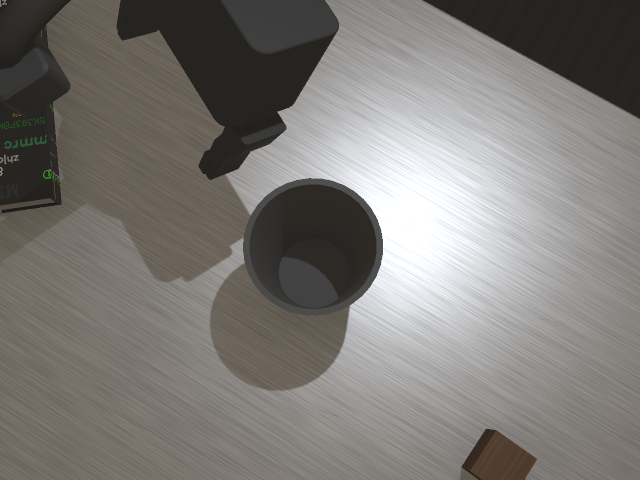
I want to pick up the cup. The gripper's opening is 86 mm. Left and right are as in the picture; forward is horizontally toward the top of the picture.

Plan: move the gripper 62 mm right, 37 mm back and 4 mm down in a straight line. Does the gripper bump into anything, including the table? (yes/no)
yes
